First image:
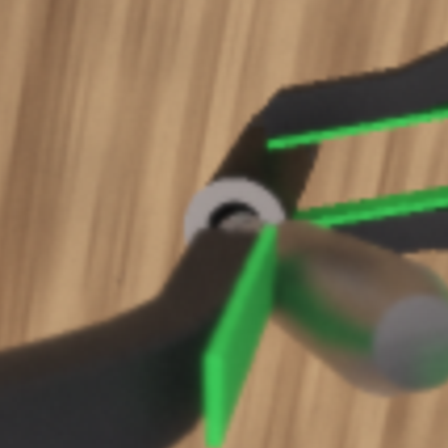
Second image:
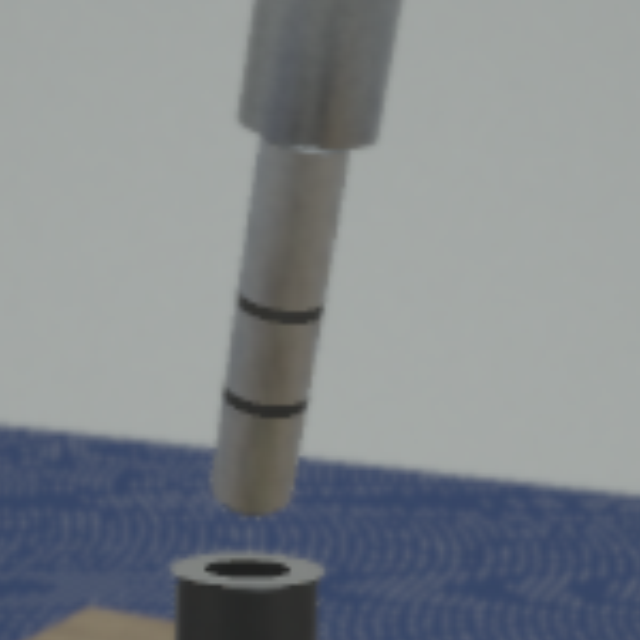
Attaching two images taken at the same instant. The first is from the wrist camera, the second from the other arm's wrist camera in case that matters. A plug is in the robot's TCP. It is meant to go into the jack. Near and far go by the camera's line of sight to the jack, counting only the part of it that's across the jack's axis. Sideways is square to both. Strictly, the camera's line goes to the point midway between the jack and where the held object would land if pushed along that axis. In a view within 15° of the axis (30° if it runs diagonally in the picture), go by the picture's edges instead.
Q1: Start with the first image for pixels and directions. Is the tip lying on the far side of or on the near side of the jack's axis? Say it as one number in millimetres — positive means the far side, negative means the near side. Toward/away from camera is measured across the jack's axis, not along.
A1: -1.2
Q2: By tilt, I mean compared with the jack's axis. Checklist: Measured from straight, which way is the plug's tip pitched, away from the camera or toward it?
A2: The tip is pitched 19° away from the camera.
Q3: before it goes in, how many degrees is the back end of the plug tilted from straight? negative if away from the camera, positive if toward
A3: +19°
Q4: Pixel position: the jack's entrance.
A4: [235, 229]
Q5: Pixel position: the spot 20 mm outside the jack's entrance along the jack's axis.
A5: [205, 285]
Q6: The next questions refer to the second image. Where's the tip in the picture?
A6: [249, 501]
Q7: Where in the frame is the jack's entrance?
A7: [247, 569]
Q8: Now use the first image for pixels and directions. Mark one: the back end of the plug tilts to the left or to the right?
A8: right
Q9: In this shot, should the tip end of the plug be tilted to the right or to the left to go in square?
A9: It should be tilted to the right.
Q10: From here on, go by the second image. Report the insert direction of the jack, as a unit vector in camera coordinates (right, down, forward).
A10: [-0.03, 0.98, 0.18]
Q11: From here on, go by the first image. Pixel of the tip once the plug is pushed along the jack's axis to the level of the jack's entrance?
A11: [249, 226]
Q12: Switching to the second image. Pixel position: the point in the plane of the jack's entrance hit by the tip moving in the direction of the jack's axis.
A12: [247, 574]
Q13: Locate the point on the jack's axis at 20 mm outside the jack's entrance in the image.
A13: [254, 315]
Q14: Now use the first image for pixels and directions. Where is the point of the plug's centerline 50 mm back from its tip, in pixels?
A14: [347, 302]
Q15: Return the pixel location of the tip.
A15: [241, 241]
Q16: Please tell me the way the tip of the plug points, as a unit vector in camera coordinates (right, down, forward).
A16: [-0.28, 0.07, 0.96]
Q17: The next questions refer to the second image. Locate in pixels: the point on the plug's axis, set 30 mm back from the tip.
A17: [307, 126]
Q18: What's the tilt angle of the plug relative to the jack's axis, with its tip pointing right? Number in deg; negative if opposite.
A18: -6
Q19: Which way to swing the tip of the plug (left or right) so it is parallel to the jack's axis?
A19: right
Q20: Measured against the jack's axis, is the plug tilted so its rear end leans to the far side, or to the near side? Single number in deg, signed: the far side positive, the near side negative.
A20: -21
